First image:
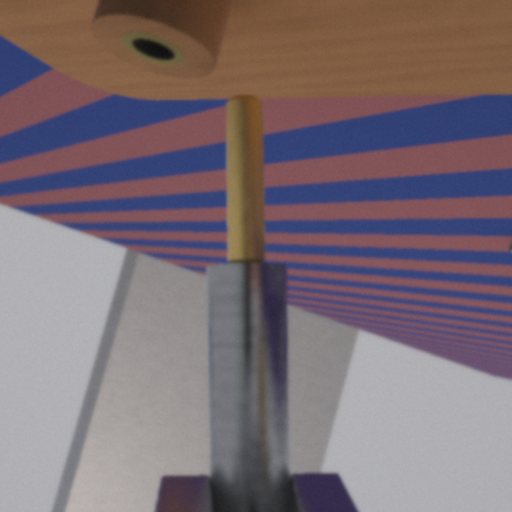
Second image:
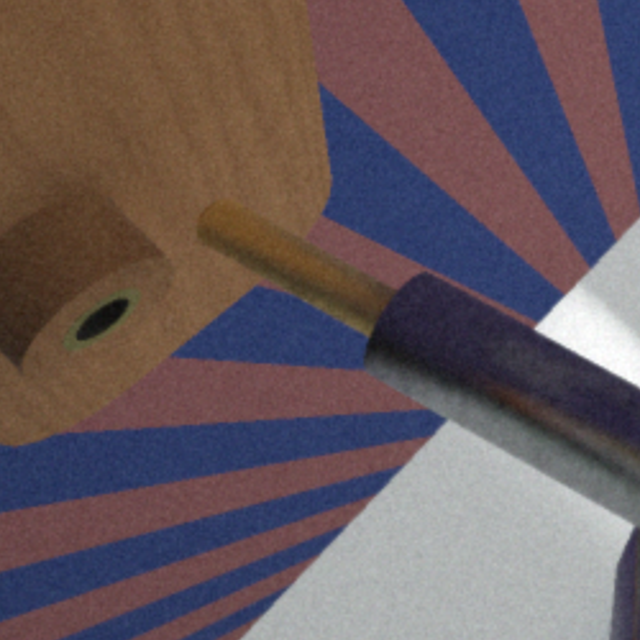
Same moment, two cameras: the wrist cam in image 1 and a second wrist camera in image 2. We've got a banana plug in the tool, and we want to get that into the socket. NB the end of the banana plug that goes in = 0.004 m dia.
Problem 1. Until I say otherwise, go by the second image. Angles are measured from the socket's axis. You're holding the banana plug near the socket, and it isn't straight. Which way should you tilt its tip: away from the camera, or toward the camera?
toward
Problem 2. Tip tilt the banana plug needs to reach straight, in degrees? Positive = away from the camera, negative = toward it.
-11°
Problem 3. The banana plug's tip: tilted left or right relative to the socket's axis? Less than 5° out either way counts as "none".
Left
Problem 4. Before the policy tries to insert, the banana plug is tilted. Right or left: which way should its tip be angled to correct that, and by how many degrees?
Right, 13 degrees
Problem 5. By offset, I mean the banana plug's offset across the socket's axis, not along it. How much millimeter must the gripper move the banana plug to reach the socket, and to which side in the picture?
11 mm to the left
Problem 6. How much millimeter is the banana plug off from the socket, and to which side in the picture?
11 mm to the right
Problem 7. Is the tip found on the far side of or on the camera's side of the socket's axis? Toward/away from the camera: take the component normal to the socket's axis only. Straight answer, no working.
Camera's side
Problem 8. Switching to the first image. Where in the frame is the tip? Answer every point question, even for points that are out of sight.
(244,98)
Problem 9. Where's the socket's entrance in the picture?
(153,49)
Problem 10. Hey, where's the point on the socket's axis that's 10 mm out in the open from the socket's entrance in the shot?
(126,143)
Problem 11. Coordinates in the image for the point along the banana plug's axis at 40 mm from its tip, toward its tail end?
(250,472)
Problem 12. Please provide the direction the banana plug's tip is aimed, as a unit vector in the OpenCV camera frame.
[-0.02, -1.00, 0.01]
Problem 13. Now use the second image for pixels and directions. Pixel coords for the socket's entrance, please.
(102,319)
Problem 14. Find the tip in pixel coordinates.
(210,217)
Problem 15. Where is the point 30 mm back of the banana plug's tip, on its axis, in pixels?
(537,399)
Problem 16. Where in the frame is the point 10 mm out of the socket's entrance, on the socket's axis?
(189,409)
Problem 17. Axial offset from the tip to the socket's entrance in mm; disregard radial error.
1 mm
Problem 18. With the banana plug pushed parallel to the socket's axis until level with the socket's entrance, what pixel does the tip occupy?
(205,212)
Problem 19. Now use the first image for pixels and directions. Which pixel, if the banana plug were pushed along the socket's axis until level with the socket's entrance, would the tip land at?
(245,93)
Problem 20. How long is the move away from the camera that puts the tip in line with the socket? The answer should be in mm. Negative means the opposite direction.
-4
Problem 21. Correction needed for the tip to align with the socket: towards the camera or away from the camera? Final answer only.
Towards
